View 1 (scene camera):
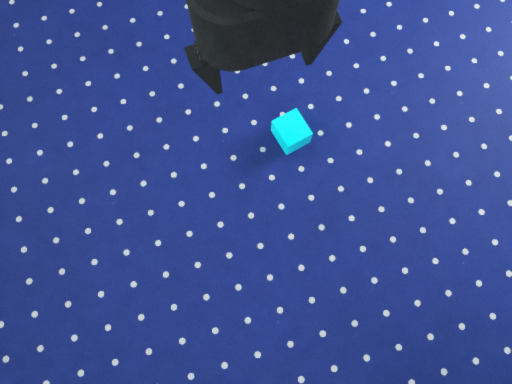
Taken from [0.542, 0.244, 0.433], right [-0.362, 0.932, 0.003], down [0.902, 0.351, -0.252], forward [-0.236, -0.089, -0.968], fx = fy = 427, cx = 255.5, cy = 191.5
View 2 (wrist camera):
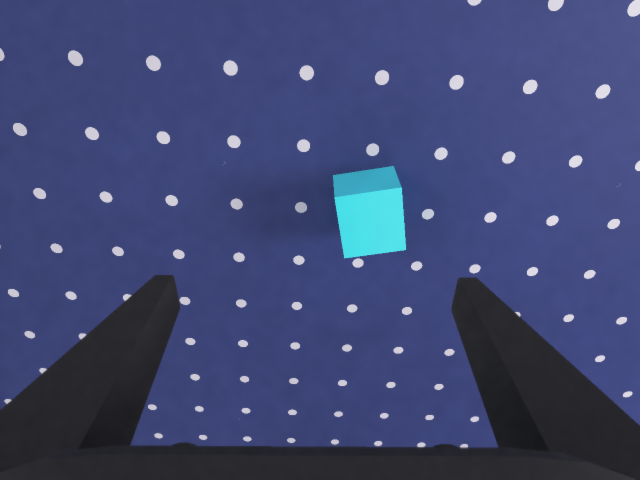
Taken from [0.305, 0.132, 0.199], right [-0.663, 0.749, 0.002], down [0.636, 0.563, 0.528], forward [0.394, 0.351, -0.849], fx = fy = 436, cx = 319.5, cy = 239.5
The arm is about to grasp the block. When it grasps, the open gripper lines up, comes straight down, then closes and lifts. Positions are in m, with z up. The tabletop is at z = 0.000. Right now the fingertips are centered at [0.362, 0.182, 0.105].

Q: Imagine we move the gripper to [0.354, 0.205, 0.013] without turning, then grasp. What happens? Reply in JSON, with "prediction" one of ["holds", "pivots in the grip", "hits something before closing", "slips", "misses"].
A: {"prediction": "holds"}

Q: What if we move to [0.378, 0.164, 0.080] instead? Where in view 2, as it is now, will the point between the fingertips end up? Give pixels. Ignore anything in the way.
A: [244, 243]
